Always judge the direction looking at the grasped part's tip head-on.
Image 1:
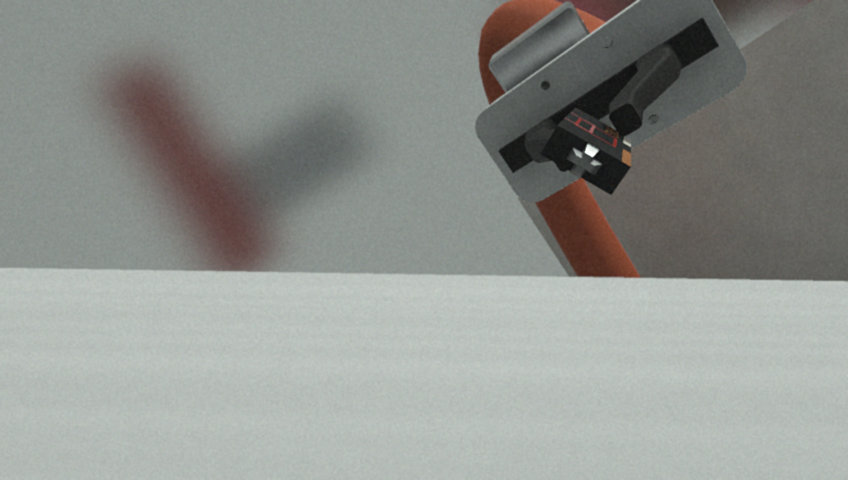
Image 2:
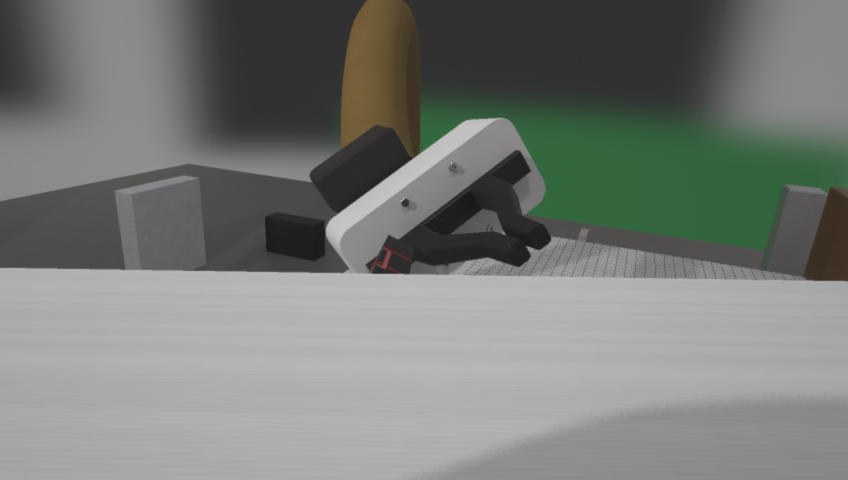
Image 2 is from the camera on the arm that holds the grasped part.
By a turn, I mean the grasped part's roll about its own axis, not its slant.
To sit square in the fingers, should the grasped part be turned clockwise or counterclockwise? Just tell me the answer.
clockwise
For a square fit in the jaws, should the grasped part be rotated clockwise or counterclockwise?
clockwise
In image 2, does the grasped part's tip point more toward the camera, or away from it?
away
